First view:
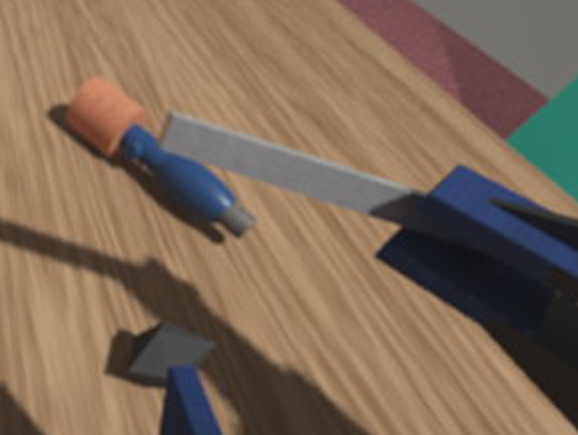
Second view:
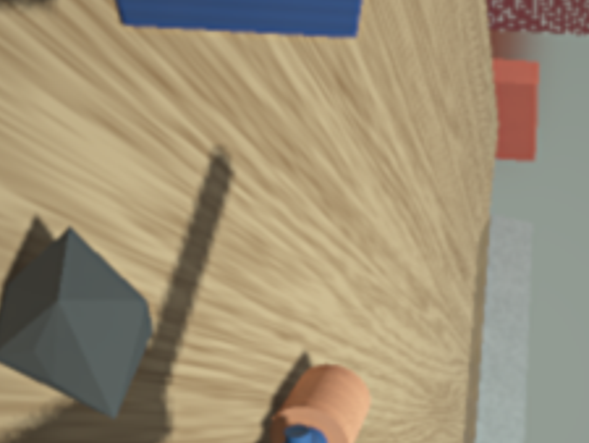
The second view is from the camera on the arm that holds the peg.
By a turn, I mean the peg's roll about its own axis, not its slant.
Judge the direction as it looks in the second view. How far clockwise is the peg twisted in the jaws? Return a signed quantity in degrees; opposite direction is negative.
17
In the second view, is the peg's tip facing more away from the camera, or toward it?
Away
